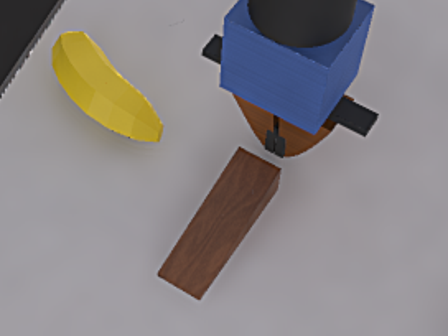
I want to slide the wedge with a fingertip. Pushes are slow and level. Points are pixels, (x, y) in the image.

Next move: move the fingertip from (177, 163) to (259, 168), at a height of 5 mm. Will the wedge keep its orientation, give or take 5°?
No
